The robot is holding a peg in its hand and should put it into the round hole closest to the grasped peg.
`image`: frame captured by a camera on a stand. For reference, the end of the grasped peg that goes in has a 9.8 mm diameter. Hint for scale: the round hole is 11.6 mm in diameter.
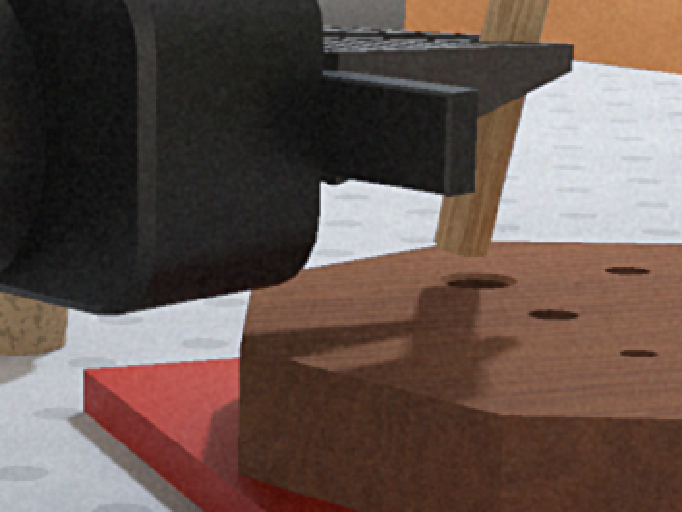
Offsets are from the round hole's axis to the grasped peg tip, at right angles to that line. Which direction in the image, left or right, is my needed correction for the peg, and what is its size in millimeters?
Right, 3.2 mm
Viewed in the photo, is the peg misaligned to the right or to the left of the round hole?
Left
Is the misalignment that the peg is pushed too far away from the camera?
No
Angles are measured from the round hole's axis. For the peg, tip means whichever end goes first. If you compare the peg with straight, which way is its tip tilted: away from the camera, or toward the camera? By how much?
Away from the camera, 9 degrees
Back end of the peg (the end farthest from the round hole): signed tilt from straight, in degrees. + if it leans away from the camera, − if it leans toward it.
-9°
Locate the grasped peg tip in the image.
[460, 246]
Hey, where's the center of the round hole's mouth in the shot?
[478, 280]
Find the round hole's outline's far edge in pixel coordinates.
[478, 274]
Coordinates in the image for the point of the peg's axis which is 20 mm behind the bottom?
[486, 137]
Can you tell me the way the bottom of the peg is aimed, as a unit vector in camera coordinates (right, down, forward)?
[-0.18, 0.89, 0.42]
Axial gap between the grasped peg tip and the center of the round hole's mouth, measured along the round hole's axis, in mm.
6.6 mm
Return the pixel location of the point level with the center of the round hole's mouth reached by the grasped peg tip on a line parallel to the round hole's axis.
[459, 283]
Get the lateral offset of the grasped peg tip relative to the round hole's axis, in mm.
4.5 mm
